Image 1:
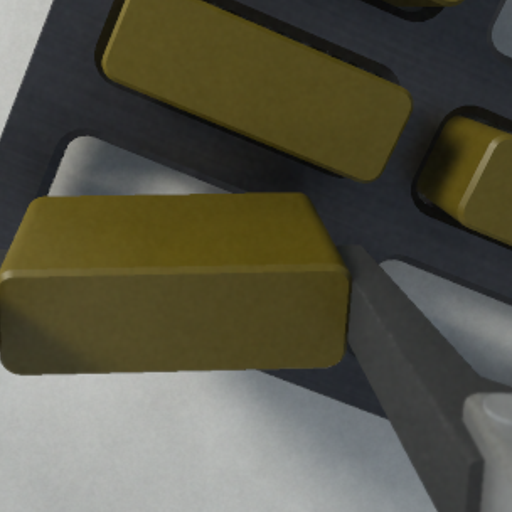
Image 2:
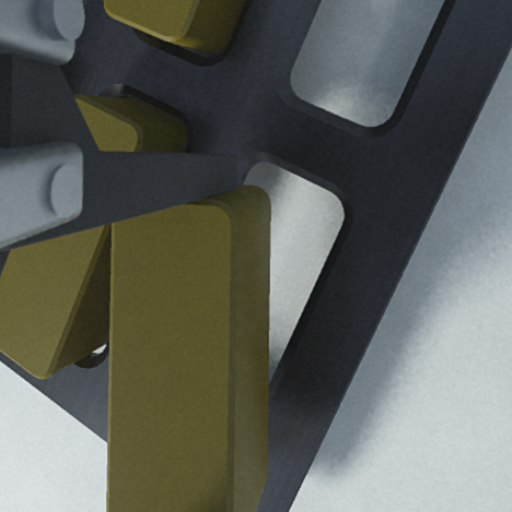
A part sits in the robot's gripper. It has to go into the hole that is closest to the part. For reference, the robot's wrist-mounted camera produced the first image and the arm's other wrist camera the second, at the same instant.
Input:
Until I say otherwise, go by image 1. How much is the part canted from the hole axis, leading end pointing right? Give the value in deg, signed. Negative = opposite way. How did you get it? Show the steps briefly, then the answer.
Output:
Leading end at (171, 237)
20 mm back along its center line: (173, 293)
If it were straight, that would be at (172, 278)
The difference has a component of 0.8 px right
At about 5.93 px/mm, that's 0.8 / 5.93 = 0.1 mm
Its rear end leans asin(0.1 / 20) = 0° that way
=> 0

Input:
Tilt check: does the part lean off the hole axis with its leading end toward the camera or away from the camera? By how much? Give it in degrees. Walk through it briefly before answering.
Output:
Leading end at (171, 237)
20 mm back along its center line: (173, 293)
If it were straight, that would be at (172, 278)
The difference has a component of 14.7 px away from the camera
At about 5.58 px/mm, that's 14.7 / 5.58 = 2.6 mm
Its rear end leans asin(2.6 / 20) = 7° that way, so its leading end points toward the camera
=> Toward, 7°

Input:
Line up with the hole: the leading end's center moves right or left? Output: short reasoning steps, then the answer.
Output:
Leading end at (171, 237), hole at (182, 228)
Gap along the axis ≈ 8.2 mm
Pushed straight in, it lands at (171, 223)
Its miss has a component of 10.5 px left
Scale that way ≈ 4.73 px/mm
Offset = 10.5 / 4.73 = 2.2 mm
=> Right

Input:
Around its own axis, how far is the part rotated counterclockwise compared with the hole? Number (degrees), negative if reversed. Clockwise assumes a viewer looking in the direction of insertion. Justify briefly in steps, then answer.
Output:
Across its leading end, its midline runs from (34, 239) to (306, 234)
Matched to the hole, that would run from (42, 189) to (293, 281)
So it's rolled about 23° counterclockwise
=> +23

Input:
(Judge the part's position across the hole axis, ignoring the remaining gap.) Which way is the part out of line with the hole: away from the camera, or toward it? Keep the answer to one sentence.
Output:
It is out of line toward the camera.

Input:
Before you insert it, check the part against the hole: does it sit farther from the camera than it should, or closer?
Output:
Closer
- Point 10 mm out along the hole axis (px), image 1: (183, 245)
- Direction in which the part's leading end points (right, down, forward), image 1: [-0.04, -0.30, 0.95]
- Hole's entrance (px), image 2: (239, 310)
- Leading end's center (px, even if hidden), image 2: (218, 333)
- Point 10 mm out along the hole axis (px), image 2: (220, 324)
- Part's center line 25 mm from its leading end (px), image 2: (176, 383)
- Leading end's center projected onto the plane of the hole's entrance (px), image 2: (234, 321)

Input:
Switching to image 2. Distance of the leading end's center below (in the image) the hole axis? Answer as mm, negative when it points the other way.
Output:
+2.2

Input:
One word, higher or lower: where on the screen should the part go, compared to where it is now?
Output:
higher
